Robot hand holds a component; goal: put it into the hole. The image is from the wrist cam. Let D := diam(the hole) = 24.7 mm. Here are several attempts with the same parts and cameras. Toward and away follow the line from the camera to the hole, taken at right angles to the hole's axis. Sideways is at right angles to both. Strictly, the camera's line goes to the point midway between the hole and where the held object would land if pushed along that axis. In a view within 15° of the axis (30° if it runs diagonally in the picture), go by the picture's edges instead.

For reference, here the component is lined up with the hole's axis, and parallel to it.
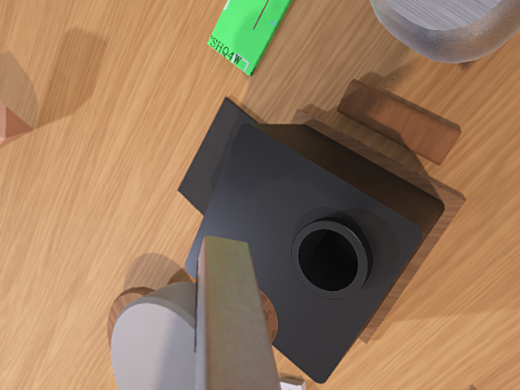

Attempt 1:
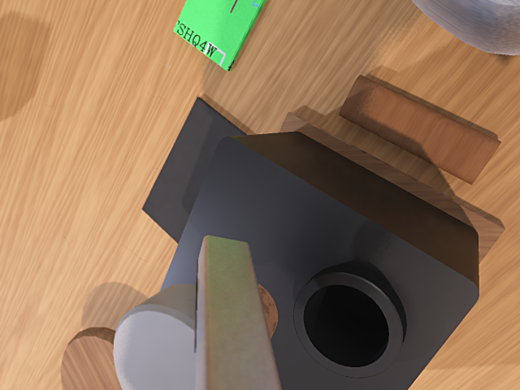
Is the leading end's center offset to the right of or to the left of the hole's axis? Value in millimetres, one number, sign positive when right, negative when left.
-22.4
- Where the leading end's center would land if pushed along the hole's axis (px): [272, 288]

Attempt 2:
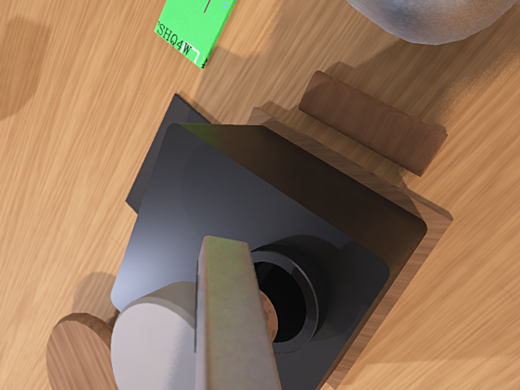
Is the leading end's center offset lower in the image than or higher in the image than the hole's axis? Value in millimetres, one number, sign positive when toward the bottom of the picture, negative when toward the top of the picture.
0.1
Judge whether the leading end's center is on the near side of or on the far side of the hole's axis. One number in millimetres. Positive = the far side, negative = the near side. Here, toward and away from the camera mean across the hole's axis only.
-0.1
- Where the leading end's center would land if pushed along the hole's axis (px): [268, 302]

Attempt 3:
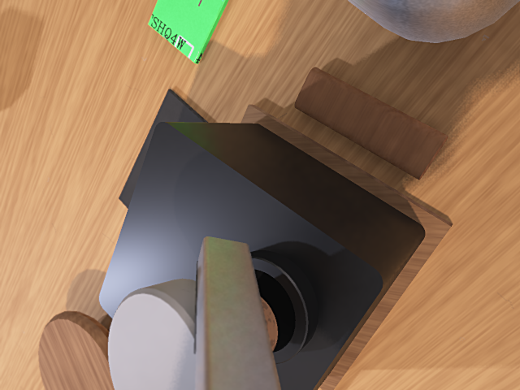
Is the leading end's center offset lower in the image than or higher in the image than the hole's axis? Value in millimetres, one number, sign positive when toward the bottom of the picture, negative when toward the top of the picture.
2.0
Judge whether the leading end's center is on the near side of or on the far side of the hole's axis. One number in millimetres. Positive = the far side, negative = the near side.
-0.1
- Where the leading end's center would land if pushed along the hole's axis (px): [260, 316]

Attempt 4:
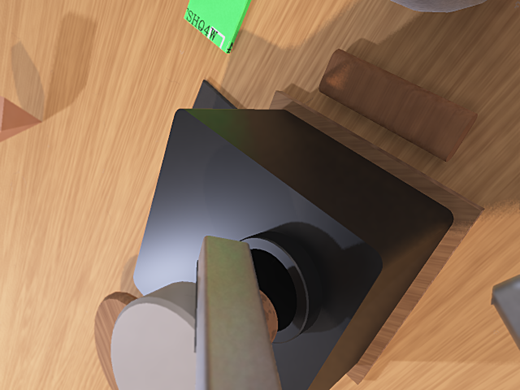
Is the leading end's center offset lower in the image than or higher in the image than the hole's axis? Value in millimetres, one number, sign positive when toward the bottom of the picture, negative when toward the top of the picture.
4.6
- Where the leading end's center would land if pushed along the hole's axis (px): [267, 306]

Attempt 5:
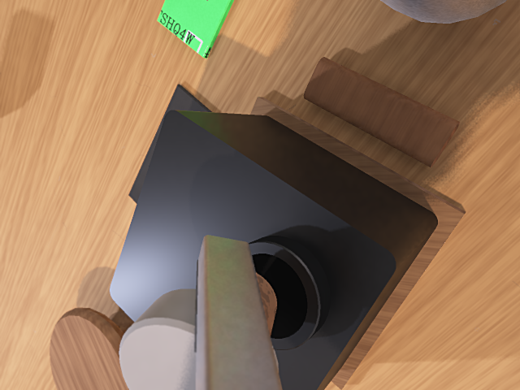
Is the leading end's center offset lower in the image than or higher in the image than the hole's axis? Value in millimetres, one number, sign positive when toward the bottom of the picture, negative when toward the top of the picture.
-3.1
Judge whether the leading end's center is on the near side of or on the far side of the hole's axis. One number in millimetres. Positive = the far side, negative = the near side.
2.4
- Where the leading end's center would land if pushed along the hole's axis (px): [256, 290]

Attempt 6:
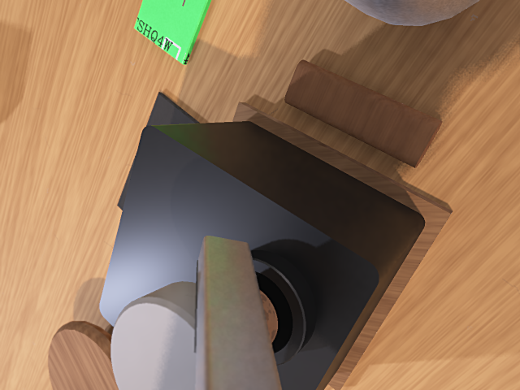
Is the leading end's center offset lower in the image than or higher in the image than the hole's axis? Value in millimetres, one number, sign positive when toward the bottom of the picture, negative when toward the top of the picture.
0.0
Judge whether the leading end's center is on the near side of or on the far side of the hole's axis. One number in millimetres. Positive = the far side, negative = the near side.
0.1
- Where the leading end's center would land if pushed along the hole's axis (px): [253, 312]

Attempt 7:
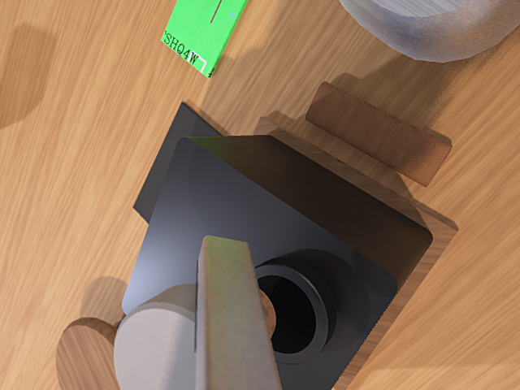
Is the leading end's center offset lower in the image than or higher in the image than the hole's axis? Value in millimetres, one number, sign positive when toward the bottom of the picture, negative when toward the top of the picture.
-5.8
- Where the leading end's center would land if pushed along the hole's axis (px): [270, 295]
